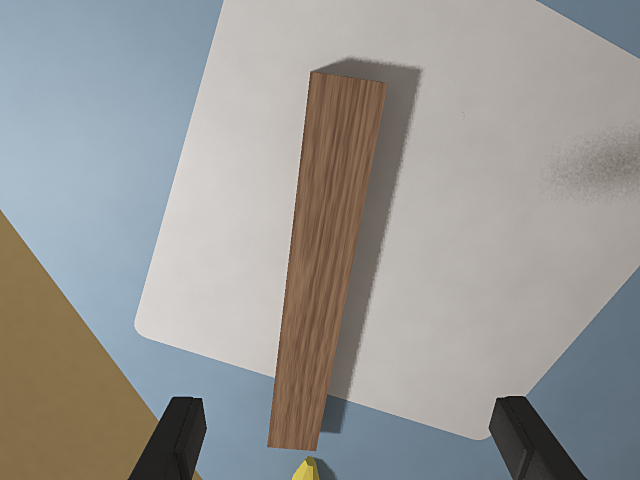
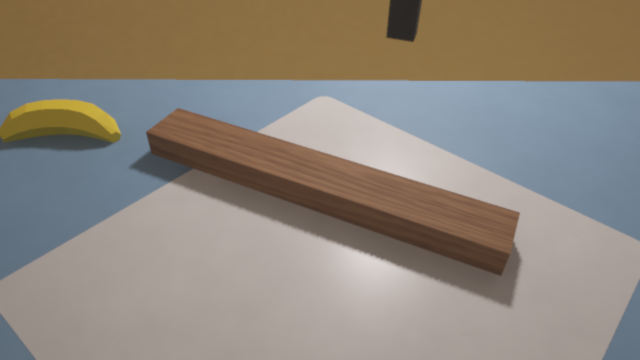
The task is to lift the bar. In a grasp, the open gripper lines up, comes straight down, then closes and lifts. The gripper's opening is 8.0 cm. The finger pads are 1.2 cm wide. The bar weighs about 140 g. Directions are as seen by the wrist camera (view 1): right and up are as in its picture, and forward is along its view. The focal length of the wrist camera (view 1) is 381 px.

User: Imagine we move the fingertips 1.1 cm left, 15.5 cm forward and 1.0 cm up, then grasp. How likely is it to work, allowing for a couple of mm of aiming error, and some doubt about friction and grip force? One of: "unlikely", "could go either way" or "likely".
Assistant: likely

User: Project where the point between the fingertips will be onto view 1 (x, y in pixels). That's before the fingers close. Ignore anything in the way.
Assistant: [315, 295]

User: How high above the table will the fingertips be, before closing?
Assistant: 0.8 cm
